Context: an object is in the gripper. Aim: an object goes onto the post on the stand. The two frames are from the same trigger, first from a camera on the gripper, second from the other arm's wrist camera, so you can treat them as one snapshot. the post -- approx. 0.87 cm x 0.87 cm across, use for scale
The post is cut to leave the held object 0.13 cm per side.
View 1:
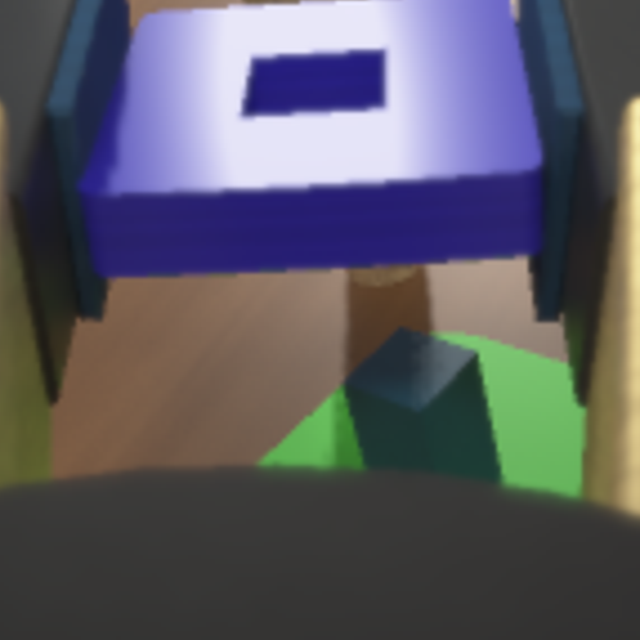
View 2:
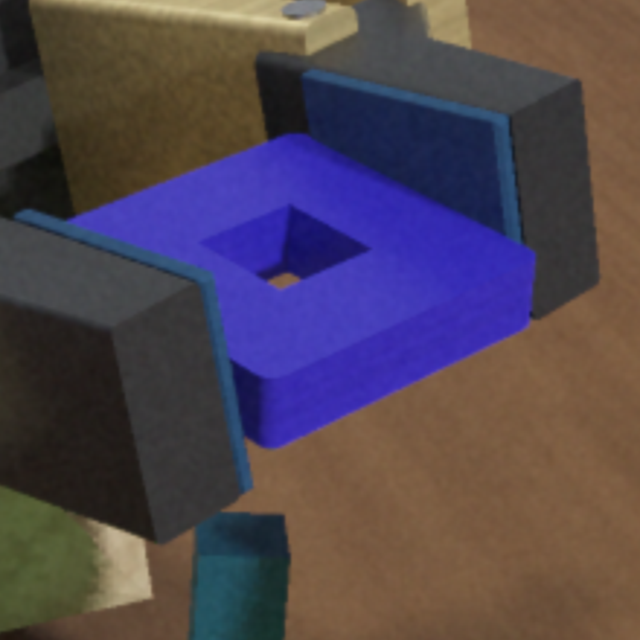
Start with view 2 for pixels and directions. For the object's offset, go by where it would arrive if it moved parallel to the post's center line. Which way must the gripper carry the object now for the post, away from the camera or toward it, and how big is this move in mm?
Toward the camera, 1.9 mm.
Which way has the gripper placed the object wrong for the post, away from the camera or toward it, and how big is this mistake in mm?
Away from the camera, 1.9 mm.
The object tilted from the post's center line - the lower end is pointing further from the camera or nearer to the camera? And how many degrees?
7° further
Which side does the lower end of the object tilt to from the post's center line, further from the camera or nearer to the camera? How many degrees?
7° further
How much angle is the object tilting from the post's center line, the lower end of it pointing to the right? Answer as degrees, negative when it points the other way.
3
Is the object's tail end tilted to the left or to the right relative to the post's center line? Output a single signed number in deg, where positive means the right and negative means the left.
-3
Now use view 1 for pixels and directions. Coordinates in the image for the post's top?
x=409, y=367
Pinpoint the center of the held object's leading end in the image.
x=324, y=162
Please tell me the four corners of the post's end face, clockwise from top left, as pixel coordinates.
x=341, y=382, x=400, y=325, x=477, y=351, x=419, y=411
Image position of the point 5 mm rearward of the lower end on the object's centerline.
x=318, y=107
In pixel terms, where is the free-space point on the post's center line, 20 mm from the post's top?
x=366, y=182
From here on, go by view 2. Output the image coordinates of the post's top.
x=242, y=534
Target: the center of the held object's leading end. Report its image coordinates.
x=283, y=315
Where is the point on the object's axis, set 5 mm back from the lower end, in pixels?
x=284, y=267
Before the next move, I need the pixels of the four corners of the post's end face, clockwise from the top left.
x=195, y=511, x=284, y=513, x=290, y=557, x=198, y=555
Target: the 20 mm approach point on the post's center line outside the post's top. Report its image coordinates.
x=255, y=344
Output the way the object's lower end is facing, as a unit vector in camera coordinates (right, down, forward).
[0.00, 0.80, 0.60]
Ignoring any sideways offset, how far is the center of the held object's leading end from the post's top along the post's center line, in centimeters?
2.23 cm
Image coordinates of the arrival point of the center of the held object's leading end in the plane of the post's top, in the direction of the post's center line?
x=267, y=526
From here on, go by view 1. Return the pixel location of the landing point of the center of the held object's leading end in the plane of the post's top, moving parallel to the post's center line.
x=375, y=369
